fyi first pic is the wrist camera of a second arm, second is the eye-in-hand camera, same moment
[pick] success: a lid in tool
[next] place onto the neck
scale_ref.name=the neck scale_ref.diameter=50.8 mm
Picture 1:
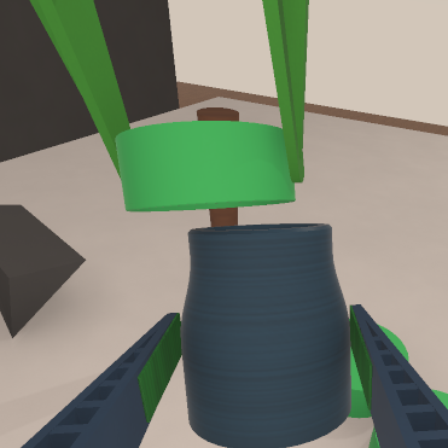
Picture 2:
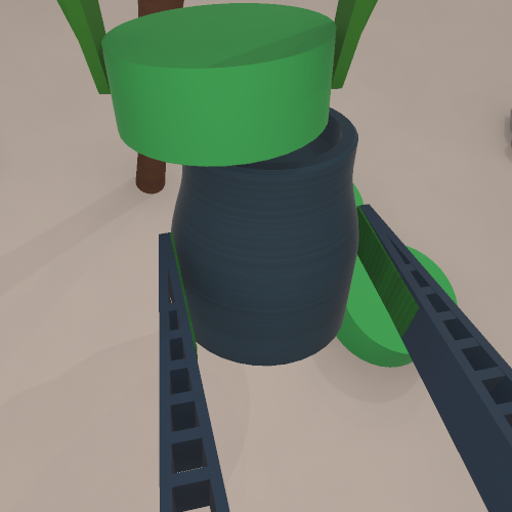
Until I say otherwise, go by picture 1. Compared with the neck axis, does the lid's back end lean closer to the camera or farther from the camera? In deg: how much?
1.2° farther
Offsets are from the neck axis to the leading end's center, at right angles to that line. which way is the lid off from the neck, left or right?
left
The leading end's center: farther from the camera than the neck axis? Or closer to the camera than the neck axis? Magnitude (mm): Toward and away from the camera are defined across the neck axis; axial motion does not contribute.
4.0 mm closer
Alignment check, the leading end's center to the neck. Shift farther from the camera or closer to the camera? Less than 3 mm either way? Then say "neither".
farther
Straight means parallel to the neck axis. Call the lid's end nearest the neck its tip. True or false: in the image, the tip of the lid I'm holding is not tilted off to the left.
True
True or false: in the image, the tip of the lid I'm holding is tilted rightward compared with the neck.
True
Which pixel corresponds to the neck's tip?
(261, 226)
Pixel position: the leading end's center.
(214, 206)
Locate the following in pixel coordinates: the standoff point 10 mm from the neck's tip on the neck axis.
(259, 198)
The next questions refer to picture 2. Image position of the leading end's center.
(222, 116)
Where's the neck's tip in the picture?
(268, 127)
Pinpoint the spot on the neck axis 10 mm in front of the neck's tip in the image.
(270, 93)
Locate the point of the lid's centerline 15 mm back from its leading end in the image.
(219, 58)
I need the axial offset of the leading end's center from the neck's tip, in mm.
7.6
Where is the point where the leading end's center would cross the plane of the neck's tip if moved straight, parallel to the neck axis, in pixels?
(222, 143)
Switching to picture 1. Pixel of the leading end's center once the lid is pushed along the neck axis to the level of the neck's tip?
(216, 228)
